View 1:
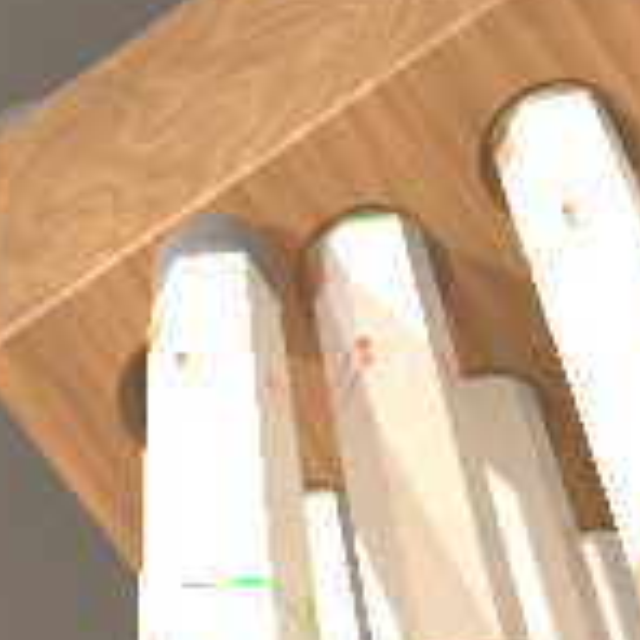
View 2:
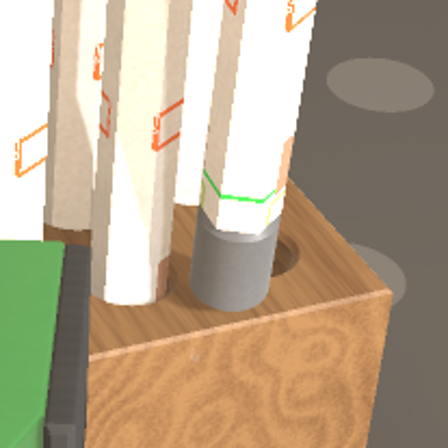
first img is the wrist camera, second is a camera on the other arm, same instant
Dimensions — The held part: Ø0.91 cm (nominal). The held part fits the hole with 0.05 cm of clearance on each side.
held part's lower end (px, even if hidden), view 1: (213, 269)
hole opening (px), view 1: (193, 396)
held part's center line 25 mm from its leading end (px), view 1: (216, 352)
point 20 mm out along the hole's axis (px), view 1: (203, 511)
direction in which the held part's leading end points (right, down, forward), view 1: [0.11, -0.36, 0.93]
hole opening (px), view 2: (251, 249)
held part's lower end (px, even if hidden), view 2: (228, 288)
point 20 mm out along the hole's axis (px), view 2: (268, 105)
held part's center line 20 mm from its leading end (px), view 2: (247, 158)
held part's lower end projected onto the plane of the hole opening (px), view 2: (226, 300)
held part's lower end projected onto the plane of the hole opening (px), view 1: (212, 261)
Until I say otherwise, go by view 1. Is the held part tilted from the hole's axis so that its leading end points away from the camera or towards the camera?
away
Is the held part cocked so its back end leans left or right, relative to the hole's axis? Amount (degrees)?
1° left
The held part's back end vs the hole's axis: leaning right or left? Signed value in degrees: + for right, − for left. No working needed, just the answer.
-1
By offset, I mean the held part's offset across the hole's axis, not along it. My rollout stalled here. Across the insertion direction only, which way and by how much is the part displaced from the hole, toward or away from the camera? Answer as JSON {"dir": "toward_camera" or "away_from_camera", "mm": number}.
{"dir": "toward_camera", "mm": 11}
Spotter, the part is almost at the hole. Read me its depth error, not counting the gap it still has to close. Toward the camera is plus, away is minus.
+11 mm
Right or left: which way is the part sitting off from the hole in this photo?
right
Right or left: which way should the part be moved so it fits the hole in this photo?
left
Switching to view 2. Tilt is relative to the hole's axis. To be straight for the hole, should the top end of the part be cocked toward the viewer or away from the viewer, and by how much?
Away from the viewer, 9°
